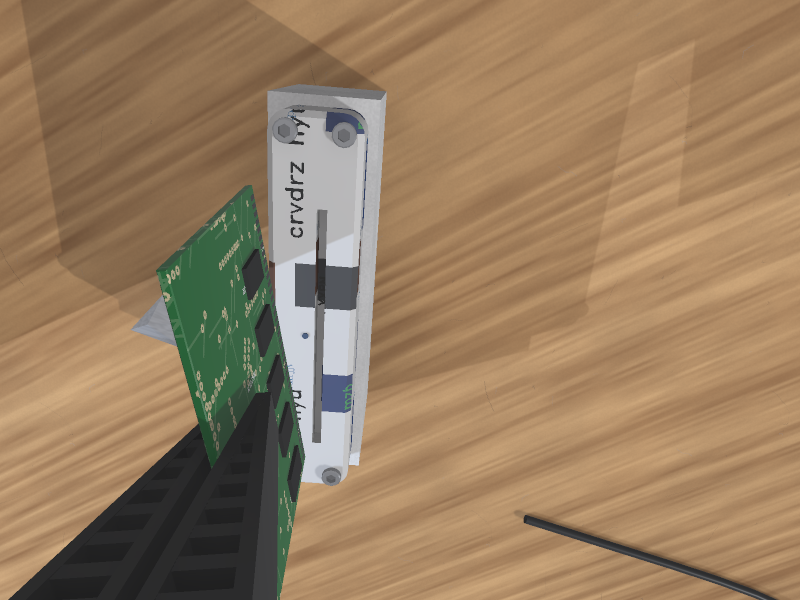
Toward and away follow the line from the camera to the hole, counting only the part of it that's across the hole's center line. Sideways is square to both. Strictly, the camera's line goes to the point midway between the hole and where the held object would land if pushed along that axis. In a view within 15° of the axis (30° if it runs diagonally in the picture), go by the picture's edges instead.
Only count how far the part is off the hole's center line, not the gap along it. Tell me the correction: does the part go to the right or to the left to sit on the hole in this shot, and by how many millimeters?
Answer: To the right, 11.0 millimeters

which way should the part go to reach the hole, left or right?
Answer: right

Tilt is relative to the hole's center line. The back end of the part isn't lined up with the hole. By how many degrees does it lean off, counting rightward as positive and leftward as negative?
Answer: +3°

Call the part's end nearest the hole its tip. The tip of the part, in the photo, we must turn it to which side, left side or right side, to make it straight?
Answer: right

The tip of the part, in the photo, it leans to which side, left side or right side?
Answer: left

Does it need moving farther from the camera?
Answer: Yes.

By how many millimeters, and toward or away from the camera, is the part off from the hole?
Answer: 9.4 mm toward the camera.

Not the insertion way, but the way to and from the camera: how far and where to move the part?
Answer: 9.4 mm farther from the camera

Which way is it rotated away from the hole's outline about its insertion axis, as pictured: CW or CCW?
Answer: CCW

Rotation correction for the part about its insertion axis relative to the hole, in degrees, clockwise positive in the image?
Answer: +10

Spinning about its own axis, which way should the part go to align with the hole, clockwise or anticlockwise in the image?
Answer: It should go clockwise.
